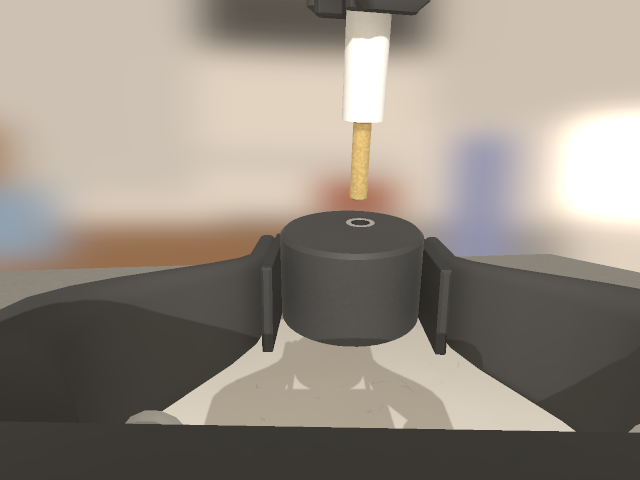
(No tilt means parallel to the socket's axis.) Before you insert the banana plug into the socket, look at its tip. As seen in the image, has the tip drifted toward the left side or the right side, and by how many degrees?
The left side, 2 degrees

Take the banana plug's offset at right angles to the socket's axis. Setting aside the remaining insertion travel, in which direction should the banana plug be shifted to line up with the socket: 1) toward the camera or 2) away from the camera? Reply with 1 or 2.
1

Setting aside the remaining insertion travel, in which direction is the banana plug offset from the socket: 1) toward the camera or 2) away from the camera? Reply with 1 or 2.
2

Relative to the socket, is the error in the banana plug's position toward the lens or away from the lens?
Away from the lens

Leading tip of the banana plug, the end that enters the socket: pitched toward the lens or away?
Away

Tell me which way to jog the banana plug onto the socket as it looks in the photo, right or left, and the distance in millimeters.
Right, 0.7 millimeters

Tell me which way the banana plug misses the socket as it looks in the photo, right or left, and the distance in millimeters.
Left, 0.7 millimeters
